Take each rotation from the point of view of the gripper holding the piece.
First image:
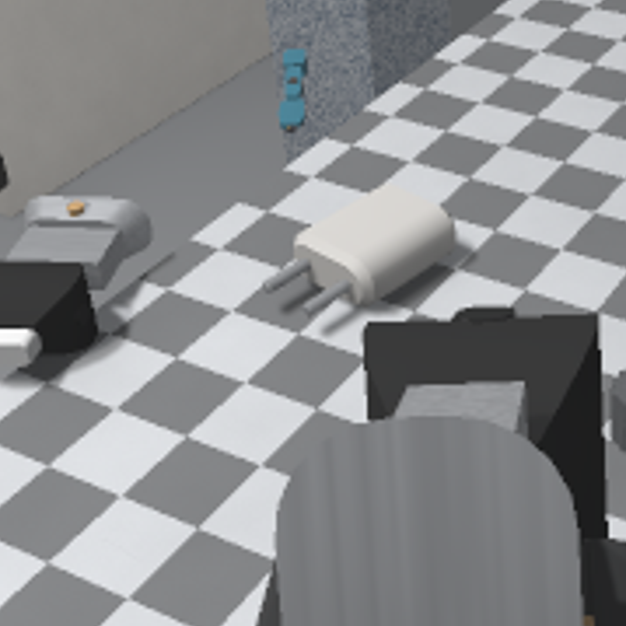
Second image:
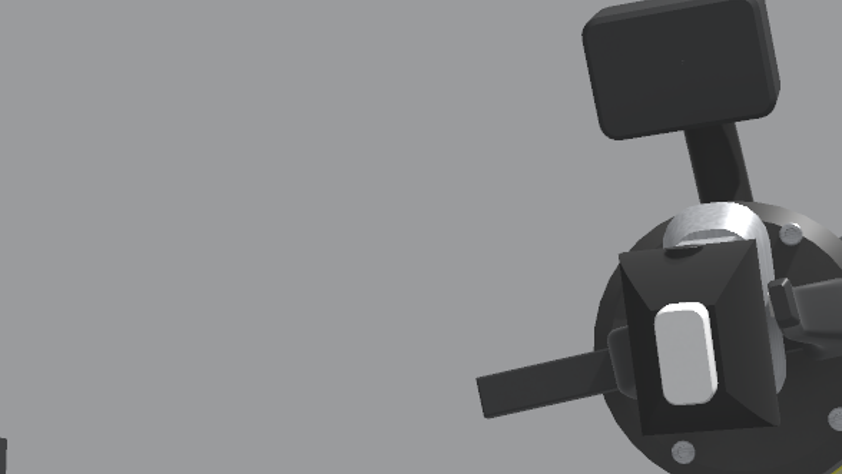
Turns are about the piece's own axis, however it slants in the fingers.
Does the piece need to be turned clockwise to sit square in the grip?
yes

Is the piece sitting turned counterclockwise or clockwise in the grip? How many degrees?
counterclockwise, 7 deg
